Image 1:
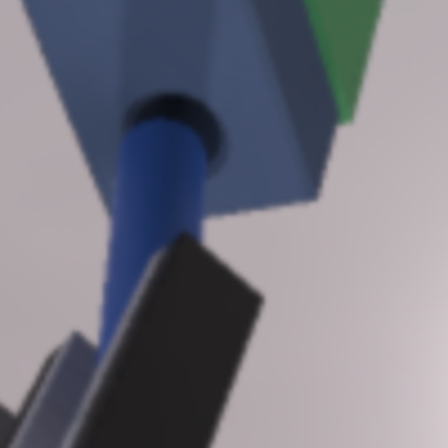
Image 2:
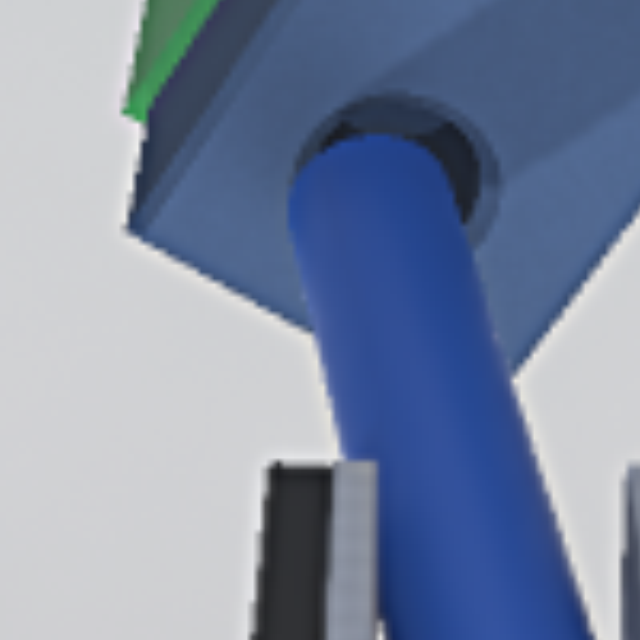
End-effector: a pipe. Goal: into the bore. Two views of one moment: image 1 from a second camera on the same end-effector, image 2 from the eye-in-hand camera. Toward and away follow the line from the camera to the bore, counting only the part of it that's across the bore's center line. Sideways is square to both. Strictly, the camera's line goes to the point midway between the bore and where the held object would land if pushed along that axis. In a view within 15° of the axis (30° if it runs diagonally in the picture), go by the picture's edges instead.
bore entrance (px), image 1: x=175, y=138
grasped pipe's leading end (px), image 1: x=161, y=158
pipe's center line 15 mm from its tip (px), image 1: x=156, y=236
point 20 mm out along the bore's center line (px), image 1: x=131, y=247
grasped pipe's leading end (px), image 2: x=369, y=205
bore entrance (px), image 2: x=396, y=189
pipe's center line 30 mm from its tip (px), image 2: x=459, y=534
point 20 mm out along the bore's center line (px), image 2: x=395, y=355
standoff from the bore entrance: 2.3 mm
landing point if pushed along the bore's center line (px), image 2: x=369, y=188
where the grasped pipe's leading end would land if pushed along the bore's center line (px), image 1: x=166, y=146
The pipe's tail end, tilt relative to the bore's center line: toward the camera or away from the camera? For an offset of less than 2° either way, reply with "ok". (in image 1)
toward
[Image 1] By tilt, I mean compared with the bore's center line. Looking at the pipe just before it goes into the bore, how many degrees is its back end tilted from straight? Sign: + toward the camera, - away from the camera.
+6.3°
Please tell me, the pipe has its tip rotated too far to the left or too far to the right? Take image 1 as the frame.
Too far to the left.
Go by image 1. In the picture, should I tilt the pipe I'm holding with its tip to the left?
No
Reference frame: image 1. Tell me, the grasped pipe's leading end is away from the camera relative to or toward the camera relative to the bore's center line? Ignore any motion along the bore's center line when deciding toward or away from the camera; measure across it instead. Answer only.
away
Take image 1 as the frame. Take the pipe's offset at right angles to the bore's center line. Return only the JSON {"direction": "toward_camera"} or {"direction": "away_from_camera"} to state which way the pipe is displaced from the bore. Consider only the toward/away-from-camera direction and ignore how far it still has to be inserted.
{"direction": "away_from_camera"}
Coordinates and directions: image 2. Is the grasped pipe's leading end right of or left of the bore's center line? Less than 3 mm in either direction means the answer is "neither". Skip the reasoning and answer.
neither
